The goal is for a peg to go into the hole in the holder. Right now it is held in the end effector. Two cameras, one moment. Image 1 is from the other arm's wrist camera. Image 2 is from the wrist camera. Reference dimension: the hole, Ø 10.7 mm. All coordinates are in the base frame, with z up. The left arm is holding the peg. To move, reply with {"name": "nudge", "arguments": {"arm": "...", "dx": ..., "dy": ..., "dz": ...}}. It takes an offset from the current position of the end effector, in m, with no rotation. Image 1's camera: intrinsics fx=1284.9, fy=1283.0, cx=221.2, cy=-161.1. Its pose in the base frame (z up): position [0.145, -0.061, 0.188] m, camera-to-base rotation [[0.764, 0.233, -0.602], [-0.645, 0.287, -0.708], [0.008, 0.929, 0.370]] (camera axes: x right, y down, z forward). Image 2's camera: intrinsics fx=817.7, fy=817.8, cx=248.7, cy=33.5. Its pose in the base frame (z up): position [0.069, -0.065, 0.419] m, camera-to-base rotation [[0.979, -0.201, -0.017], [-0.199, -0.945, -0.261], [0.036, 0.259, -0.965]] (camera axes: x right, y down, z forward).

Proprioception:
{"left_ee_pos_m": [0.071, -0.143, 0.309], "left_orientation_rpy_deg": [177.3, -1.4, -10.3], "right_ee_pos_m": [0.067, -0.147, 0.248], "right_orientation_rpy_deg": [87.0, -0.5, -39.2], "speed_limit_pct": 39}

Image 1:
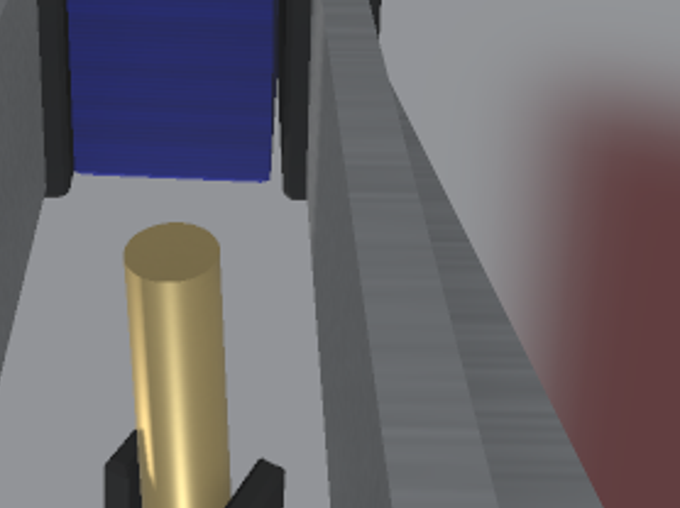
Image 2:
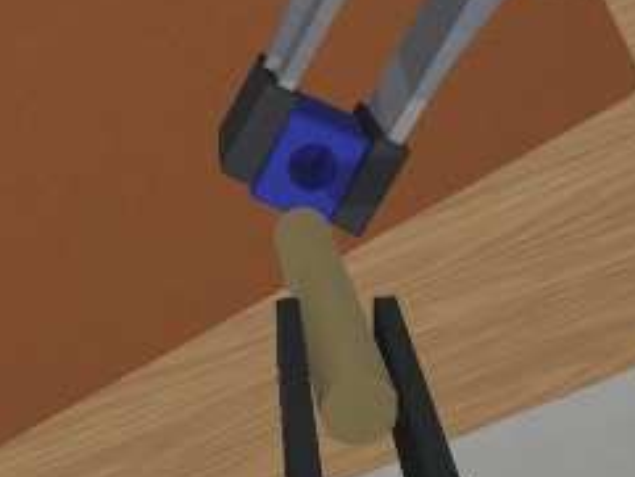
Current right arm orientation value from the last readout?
[87.0, -0.5, -39.2]
